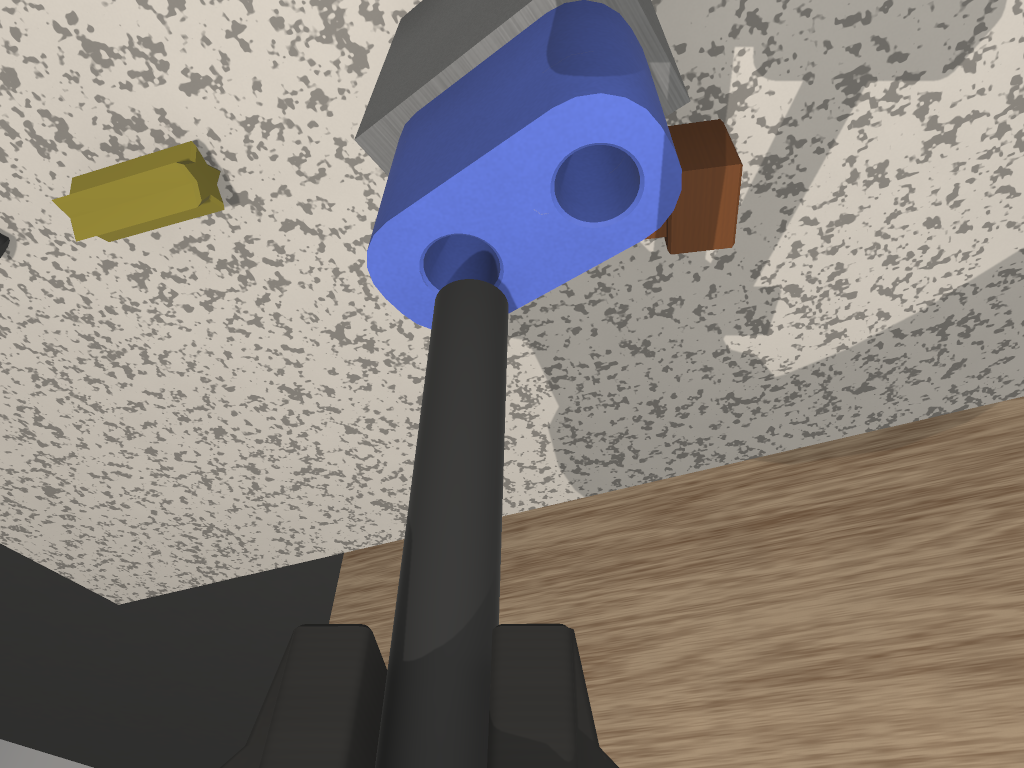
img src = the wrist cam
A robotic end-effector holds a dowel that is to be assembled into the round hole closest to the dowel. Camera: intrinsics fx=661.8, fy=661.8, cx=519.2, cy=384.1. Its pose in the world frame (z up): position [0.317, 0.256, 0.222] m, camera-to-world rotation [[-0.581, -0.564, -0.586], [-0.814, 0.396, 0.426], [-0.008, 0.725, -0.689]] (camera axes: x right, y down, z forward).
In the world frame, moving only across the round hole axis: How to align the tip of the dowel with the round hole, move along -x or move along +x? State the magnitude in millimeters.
+x, 6.1 mm
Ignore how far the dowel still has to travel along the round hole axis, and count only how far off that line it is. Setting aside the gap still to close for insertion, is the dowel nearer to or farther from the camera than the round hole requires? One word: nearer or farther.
farther
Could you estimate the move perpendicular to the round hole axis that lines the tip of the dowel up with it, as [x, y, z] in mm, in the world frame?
[6.1, -2.2, 0.0]
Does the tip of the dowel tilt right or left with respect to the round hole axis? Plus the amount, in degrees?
Left, 1°
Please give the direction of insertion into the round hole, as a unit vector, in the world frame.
[0.00, 0.00, -1.00]
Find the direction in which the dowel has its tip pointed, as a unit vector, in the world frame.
[0.07, -0.06, -1.00]
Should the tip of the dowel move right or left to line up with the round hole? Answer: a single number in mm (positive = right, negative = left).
-2.5
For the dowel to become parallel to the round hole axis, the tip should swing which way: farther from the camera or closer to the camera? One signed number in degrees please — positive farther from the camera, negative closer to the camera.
5
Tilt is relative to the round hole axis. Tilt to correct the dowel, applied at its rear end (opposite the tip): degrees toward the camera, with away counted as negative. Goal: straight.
5°
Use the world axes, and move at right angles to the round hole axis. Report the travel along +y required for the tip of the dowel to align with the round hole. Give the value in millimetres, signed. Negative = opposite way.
-2.2
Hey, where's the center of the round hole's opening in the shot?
[461, 269]
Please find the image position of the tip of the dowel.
[471, 303]
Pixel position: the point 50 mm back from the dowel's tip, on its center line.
[452, 553]
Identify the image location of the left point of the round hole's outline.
[423, 265]
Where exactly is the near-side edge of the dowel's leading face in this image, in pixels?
[474, 279]
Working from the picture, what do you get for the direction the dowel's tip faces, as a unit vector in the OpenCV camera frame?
[0.01, -0.78, 0.62]
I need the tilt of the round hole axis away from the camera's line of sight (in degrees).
37°
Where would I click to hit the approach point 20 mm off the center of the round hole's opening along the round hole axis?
[453, 343]
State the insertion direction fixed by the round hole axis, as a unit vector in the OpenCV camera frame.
[0.01, -0.72, 0.69]
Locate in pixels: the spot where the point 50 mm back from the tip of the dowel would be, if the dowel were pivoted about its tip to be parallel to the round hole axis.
[450, 537]
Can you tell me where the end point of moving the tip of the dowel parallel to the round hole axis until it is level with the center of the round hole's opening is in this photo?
[472, 296]
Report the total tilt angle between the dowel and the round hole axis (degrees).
5°
